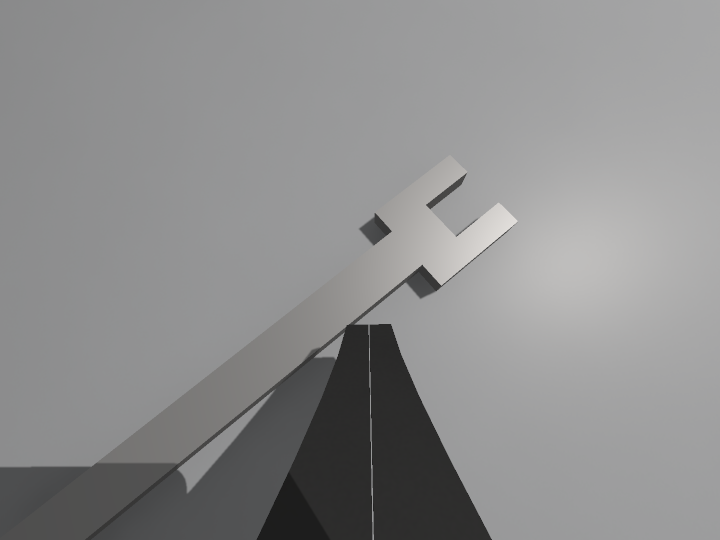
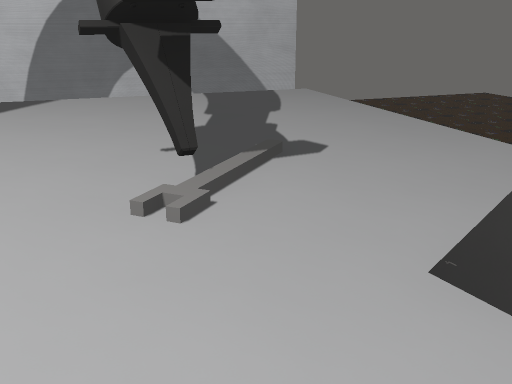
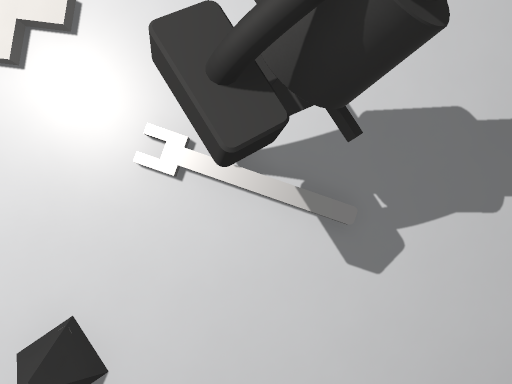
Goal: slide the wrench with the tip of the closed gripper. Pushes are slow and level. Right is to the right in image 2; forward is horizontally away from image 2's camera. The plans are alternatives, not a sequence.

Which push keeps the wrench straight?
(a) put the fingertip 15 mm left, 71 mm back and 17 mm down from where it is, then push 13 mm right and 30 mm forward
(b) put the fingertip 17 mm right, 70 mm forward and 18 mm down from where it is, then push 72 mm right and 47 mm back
(a)

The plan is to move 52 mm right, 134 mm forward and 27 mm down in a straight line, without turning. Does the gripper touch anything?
Yes

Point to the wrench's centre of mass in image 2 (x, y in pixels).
(222, 174)

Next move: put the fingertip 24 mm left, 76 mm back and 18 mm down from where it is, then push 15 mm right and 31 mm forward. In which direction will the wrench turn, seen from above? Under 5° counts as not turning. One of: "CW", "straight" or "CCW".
straight

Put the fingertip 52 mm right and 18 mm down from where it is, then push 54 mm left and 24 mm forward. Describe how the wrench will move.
It slides, and turns counterclockwise by about 25° (seen from above).

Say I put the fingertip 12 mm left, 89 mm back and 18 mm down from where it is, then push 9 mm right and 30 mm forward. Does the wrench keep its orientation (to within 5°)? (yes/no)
yes

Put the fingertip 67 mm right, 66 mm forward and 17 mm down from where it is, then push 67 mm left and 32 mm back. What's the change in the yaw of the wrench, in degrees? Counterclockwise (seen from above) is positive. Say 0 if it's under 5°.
34

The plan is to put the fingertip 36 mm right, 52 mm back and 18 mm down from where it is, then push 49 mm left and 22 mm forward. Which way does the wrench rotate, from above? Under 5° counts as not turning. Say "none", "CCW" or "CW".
CW
